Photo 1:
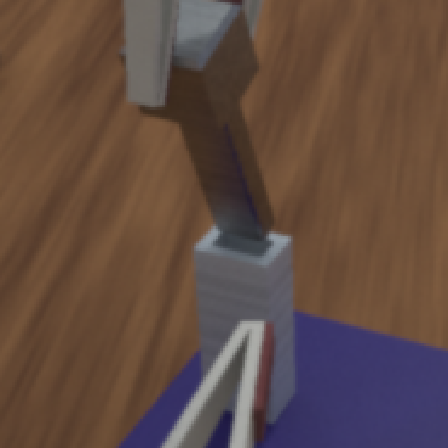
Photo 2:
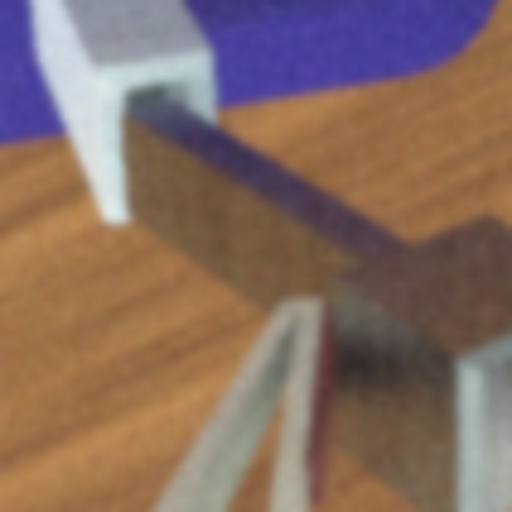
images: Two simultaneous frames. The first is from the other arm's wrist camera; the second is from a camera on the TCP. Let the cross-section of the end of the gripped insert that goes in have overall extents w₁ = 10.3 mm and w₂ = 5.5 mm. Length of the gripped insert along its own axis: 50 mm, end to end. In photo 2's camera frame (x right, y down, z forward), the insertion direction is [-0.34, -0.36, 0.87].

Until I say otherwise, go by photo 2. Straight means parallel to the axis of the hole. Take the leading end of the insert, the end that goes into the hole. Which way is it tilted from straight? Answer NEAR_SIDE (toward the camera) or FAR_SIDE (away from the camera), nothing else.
NEAR_SIDE
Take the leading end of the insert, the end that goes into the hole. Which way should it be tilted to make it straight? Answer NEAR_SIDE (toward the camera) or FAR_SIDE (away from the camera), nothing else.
FAR_SIDE
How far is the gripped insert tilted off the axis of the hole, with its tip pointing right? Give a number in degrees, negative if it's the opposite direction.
-19
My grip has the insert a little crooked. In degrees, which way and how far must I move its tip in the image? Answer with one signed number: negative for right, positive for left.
-19°
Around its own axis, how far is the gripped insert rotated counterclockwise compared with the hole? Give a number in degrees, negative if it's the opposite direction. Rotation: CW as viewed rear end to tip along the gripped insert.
-1
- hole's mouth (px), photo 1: [242, 243]
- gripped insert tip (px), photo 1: [246, 225]
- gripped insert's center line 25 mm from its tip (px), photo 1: [215, 133]
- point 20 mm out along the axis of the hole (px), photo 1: [238, 146]
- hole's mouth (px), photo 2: [159, 138]
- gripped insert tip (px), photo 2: [148, 156]
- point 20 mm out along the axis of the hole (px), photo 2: [214, 249]
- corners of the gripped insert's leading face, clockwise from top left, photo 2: [116, 111], [172, 92], [178, 199], [123, 219]
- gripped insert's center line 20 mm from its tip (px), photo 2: [288, 247]
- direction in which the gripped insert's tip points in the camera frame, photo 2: [-0.65, -0.30, 0.70]
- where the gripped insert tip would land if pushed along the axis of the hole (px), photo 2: [141, 141]
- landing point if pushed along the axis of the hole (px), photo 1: [246, 238]
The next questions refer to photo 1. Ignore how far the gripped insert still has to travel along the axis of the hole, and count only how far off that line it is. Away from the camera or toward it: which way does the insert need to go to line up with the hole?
toward
